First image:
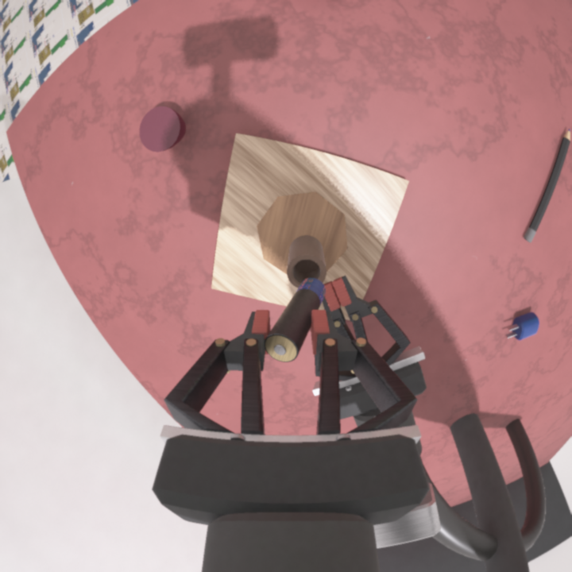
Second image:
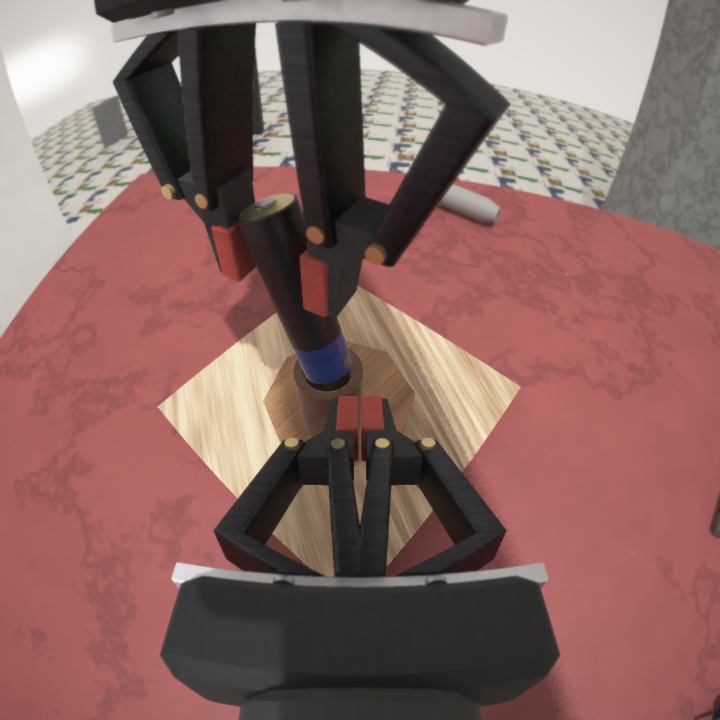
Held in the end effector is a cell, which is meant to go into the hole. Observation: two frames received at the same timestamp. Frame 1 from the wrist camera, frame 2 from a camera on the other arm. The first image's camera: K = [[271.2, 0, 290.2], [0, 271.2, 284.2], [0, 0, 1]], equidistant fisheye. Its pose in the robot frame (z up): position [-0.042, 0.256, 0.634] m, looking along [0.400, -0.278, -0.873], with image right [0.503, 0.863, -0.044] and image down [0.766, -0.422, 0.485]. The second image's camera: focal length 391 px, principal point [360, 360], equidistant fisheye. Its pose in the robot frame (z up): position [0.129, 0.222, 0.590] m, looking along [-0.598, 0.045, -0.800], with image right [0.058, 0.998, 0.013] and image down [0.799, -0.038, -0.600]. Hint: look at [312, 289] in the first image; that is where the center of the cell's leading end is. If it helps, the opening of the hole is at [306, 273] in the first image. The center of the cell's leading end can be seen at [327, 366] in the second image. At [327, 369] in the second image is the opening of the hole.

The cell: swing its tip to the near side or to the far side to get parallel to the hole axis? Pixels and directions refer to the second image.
far side

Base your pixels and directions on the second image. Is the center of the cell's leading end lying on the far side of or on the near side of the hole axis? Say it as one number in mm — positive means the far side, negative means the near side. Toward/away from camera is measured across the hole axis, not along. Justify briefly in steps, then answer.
The second image: tip at [327, 366], hole at [327, 369]
The first image: tip at [312, 289], hole at [306, 273]
Let g be the gap along the axis, d the offset away from the second image's camera, and s the offset to the right in the second image
s ≈ 0.1 mm
In the second image it looks 1.1 mm out along the axis: 0.58 g + 0.81 d = 1.1
In the first image it looks 11.6 mm out along the axis: 0.45 g - 0.76 d - 0.47 s = 11.6
Solving: g = 12.8 mm, d = -7.8 mm
=> -7.8

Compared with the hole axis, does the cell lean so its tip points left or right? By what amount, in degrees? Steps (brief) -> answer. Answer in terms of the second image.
Tip at [327, 366]
50 mm back along its center line: [282, 250]
If it were straight, that would be at [319, 260]
The difference has a component of 36.6 px left
At about 3.48 px/mm, that's 36.6 / 3.48 = 10.5 mm
Its back end leans asin(10.5 / 50) = 12° that way, so its tip points right
=> right, 12°
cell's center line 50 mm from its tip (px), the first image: [290, 331]
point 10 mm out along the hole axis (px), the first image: [306, 279]
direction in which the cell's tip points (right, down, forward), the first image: [0.31, -0.44, 0.84]
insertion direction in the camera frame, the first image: [0.04, -0.49, 0.87]
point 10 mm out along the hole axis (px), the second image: [326, 354]
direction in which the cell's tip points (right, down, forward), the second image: [0.22, 0.70, 0.68]
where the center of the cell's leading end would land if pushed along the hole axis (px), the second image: [329, 385]
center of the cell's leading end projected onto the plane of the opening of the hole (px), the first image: [312, 280]
